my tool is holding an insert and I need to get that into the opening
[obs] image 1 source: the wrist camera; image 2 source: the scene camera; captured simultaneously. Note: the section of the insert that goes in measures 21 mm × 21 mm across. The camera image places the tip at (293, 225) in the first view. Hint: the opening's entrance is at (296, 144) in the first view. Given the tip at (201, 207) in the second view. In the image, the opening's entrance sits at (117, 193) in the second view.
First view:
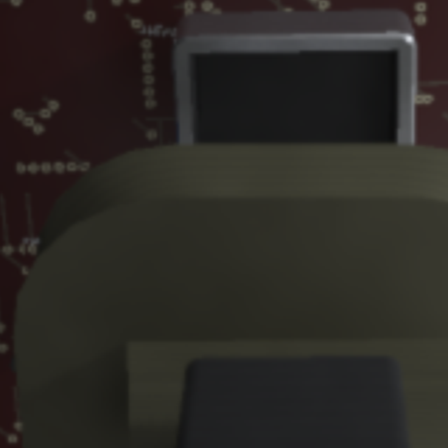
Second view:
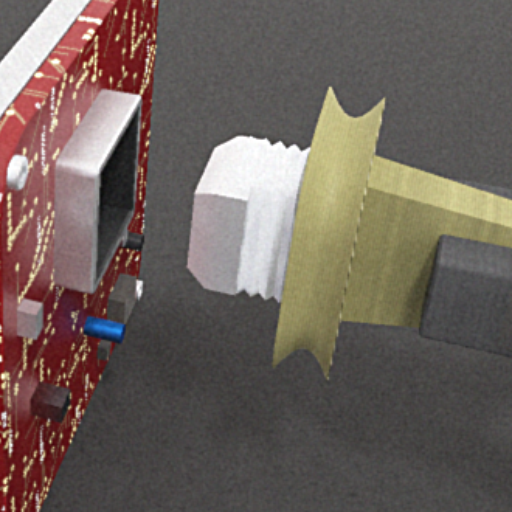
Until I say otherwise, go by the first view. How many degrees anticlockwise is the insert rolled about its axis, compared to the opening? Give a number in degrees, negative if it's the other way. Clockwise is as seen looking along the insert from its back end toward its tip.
-1
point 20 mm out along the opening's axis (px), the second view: (221, 215)
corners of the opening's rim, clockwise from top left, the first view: (193, 57), (394, 54), (392, 227), (202, 231)
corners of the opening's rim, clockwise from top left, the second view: (138, 109), (132, 210), (96, 280), (101, 174)
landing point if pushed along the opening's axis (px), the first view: (293, 157)
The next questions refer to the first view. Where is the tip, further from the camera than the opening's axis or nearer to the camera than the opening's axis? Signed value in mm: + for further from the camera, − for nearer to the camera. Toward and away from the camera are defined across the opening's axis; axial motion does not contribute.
2
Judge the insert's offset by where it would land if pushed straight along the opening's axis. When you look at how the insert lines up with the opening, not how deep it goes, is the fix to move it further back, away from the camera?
No
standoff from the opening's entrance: 16 mm
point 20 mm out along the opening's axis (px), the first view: (295, 231)
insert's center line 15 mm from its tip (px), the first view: (292, 303)
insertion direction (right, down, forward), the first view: [-0.05, -0.37, 0.93]
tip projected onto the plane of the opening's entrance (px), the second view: (120, 190)
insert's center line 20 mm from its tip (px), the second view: (308, 229)
